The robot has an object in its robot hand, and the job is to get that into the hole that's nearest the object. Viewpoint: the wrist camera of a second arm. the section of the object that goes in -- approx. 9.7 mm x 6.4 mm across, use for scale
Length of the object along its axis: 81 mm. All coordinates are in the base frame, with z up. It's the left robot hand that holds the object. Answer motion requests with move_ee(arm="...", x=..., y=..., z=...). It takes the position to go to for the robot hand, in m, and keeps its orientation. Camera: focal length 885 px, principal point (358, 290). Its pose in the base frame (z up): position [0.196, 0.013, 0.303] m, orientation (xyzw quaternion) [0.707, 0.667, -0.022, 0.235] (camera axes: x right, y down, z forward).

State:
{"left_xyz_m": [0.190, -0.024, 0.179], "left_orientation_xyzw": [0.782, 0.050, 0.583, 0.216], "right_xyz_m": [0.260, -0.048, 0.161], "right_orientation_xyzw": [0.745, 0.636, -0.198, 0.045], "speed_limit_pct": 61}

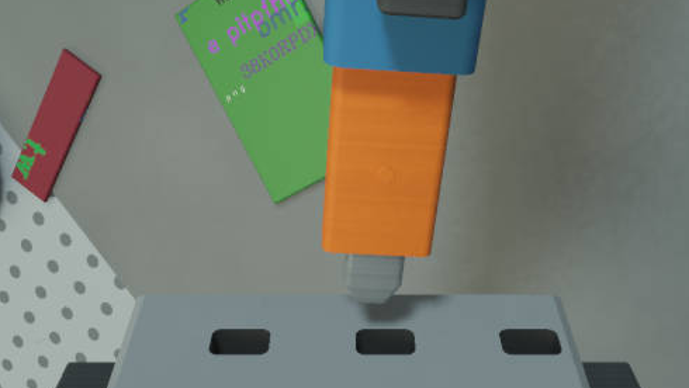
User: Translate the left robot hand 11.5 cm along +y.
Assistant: move_ee(arm="left", x=0.190, y=0.091, z=0.179)
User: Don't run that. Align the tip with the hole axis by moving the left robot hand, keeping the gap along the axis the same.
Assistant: move_ee(arm="left", x=0.190, y=-0.022, z=0.177)
